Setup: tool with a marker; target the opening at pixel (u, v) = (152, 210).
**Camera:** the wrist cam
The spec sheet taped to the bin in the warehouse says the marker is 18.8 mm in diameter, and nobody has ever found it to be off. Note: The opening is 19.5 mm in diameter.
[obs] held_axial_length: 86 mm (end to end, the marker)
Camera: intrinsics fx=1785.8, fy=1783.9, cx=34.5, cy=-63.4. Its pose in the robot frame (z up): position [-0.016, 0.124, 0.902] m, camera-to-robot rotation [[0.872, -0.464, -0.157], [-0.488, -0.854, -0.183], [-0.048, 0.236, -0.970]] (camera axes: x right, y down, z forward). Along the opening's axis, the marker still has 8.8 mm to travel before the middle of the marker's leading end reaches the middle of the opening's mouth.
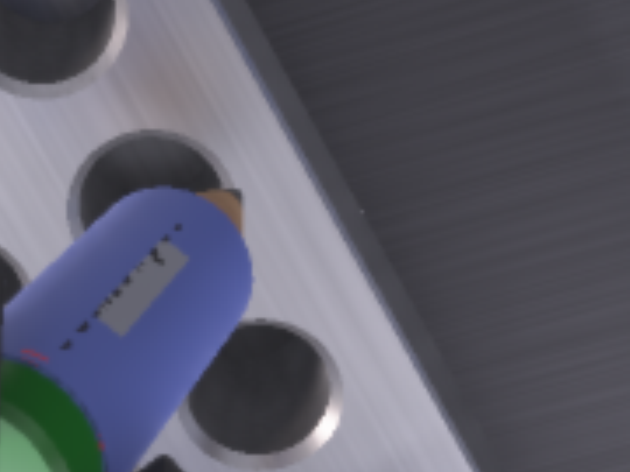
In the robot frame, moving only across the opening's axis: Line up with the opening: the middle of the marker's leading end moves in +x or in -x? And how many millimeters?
-x, 12 mm
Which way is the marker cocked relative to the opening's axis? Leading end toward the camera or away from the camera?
away
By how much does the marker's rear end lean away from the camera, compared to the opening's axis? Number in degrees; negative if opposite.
-6.1
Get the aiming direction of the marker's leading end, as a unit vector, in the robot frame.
[0.24, -0.21, -0.95]
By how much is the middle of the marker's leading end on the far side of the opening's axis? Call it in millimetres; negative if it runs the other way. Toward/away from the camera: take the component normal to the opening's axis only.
-5
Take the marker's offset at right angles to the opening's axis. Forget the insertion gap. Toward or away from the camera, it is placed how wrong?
Too much toward the camera
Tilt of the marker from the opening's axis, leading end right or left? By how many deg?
right, 17.7 degrees
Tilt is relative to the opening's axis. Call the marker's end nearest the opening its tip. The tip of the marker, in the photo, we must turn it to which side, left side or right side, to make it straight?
left
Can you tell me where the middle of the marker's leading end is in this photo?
(235, 195)
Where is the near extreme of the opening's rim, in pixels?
(145, 141)
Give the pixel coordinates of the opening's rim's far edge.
(159, 278)
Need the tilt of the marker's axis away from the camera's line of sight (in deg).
22.7 degrees
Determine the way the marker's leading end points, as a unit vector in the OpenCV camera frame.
[0.36, -0.16, 0.92]
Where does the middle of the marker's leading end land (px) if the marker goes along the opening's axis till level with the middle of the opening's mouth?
(231, 170)
